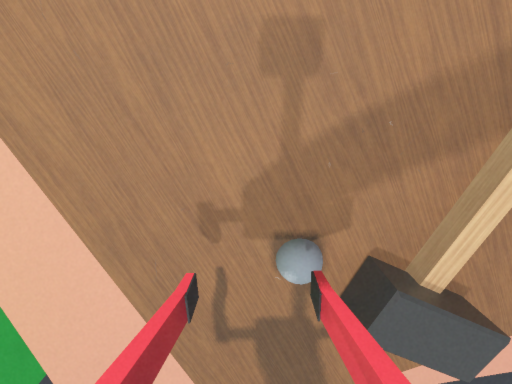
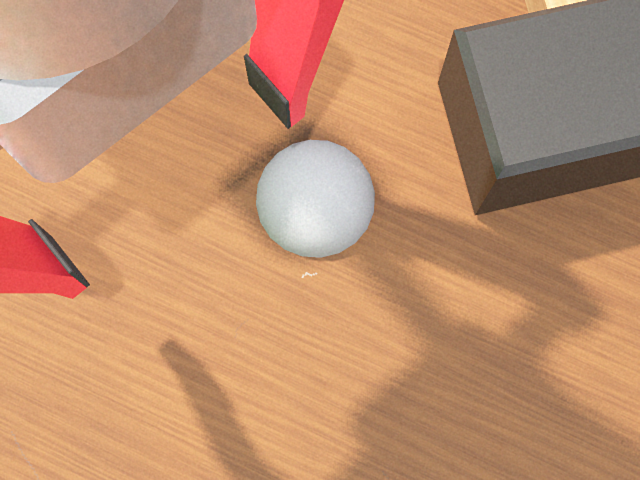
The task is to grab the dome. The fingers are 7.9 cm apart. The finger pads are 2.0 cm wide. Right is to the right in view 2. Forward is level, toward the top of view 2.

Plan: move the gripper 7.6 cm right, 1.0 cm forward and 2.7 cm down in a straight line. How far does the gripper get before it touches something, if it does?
About 6.0 cm
